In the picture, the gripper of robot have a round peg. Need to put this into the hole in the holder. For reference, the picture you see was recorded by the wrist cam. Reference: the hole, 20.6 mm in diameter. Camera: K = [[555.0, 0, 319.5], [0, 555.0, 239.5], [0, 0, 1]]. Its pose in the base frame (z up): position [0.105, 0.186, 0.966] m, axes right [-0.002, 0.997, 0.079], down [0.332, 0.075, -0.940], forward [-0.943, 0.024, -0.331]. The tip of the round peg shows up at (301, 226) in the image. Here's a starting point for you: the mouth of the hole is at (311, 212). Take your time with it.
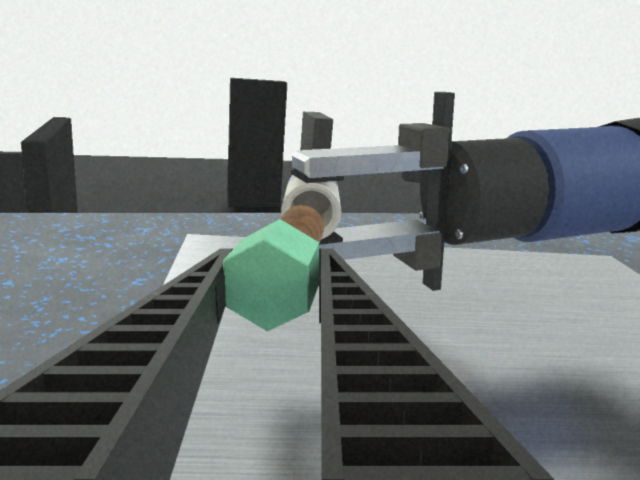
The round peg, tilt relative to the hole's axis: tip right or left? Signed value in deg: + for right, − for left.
+7.8
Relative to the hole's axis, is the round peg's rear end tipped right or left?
left
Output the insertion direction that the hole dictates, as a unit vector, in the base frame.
[-1.00, 0.00, -0.03]
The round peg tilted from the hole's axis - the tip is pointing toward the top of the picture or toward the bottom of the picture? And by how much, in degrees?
down, 0.1 deg
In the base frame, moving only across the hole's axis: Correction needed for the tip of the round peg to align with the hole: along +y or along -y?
+y
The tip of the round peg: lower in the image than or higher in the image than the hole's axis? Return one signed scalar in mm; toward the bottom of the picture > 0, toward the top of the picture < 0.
-1
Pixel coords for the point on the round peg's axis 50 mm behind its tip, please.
(277, 267)
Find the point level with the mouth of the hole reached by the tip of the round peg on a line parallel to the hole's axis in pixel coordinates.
(303, 211)
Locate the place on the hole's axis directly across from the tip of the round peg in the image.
(310, 228)
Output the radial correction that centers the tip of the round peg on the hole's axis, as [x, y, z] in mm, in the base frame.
[0.0, 3.7, -0.3]
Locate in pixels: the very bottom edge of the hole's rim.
(311, 233)
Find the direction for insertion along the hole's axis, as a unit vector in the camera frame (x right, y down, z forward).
[0.00, -0.30, 0.95]
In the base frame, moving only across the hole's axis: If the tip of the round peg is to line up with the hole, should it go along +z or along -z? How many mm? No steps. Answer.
0 mm
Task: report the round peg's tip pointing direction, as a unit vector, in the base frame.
[-0.99, 0.14, -0.02]
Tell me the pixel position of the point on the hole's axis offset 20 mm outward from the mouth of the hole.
(310, 224)
